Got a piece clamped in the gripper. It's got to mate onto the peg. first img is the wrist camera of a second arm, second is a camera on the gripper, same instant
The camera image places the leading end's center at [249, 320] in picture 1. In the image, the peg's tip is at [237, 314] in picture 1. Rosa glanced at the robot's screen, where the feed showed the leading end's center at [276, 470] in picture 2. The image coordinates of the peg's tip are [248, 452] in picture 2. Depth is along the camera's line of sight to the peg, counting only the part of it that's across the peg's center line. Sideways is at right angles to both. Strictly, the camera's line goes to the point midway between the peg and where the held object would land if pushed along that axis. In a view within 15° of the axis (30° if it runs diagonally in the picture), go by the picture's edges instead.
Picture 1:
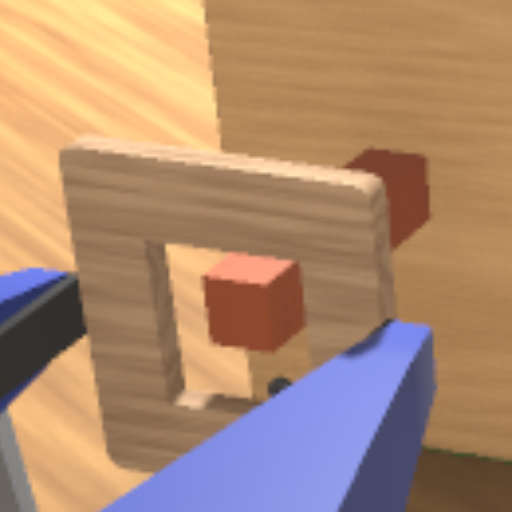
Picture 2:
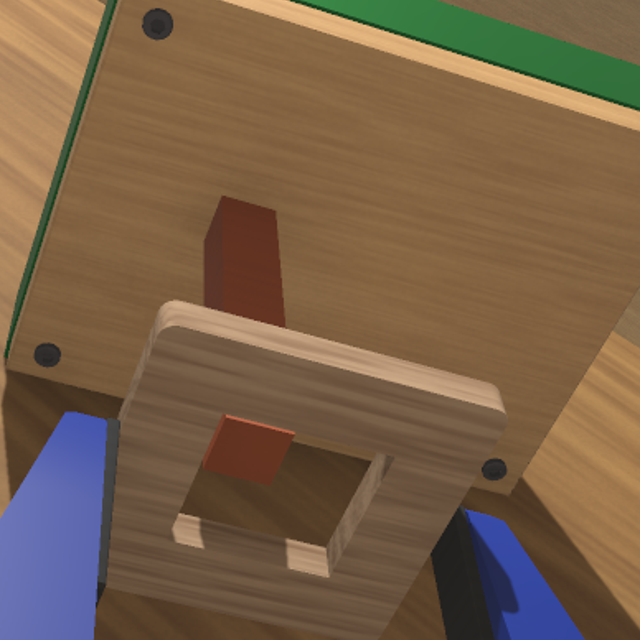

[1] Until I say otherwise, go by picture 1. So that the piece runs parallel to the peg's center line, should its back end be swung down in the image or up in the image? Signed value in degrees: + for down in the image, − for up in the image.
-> 0
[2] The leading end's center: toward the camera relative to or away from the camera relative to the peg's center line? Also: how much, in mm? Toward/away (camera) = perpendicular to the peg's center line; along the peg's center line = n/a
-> 2.8 mm toward
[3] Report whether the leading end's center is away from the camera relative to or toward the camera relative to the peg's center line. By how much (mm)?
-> 2.8 mm toward
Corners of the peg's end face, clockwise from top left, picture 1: [201, 275], [265, 285], [273, 353], [210, 344]
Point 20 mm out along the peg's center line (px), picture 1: [159, 377]
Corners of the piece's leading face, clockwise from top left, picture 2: [164, 294], [505, 385], [369, 616], [67, 547]
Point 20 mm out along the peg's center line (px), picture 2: [253, 585]
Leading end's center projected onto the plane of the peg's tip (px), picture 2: [275, 453]
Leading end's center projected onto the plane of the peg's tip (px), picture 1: [259, 312]
